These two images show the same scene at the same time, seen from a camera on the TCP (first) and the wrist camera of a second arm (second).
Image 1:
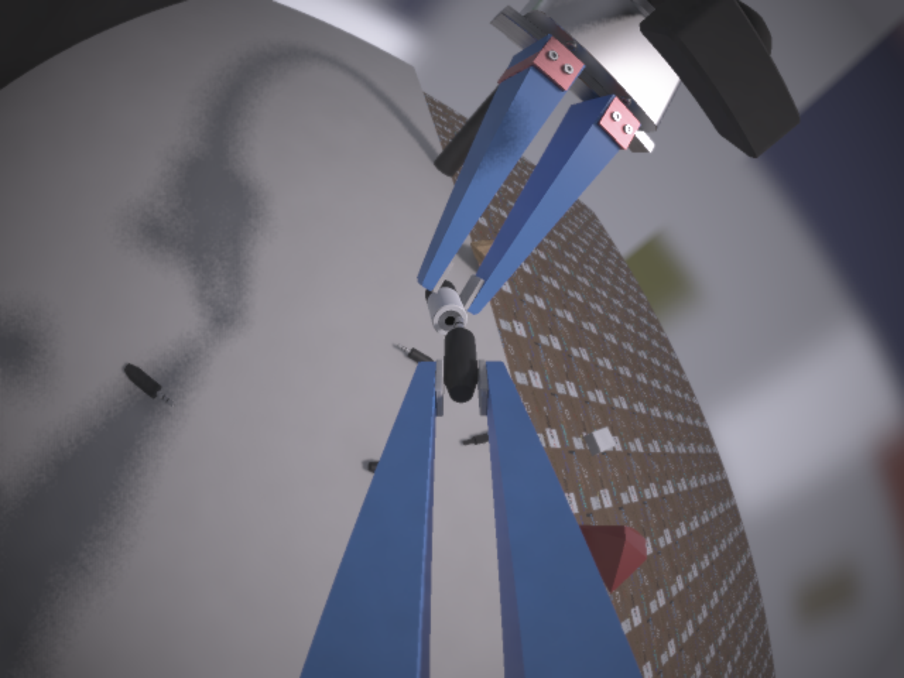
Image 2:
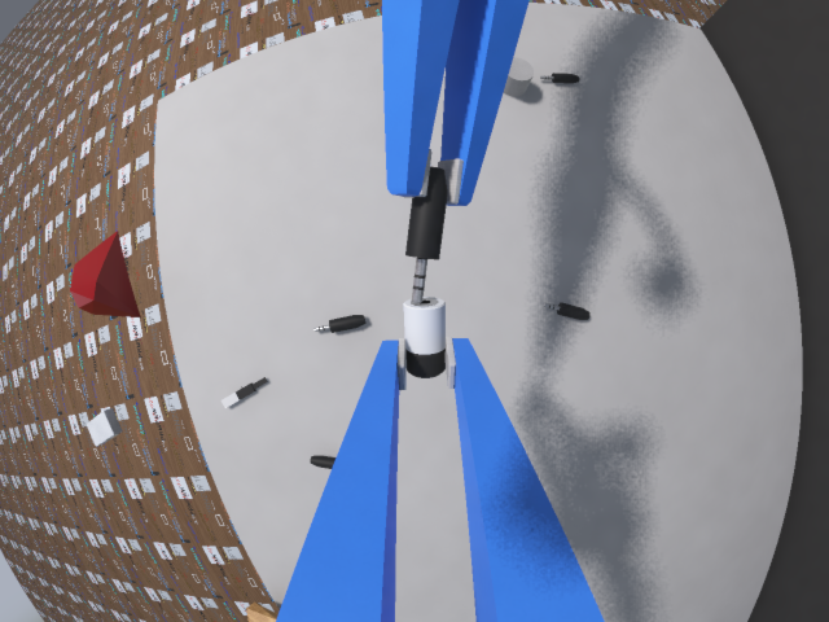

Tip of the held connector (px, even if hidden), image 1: (459, 320)
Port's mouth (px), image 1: (450, 320)
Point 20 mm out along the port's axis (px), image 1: (460, 351)
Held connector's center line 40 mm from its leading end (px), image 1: (461, 391)
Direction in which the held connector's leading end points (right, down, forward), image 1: [-0.01, -0.57, 0.82]
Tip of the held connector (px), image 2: (416, 302)
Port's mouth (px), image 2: (424, 302)
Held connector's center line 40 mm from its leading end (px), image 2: (432, 172)
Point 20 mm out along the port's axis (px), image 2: (422, 238)
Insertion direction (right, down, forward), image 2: [0.03, 0.94, 0.34]
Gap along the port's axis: 1 mm
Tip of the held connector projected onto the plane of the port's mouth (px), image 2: (416, 304)
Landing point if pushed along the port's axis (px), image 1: (458, 319)
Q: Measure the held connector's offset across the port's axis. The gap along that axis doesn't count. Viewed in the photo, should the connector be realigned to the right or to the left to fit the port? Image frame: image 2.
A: Right
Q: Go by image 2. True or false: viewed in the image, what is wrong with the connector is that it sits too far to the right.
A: False
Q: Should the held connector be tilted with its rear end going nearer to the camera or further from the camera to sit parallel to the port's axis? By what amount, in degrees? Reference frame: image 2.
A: Nearer, 6°
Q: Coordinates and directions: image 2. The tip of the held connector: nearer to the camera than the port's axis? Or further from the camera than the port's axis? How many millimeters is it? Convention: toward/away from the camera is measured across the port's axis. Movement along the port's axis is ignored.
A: Nearer, 2 mm
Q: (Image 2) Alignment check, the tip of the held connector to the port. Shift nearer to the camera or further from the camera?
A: Further
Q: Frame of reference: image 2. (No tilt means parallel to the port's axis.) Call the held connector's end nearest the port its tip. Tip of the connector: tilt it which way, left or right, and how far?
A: 9° to the right
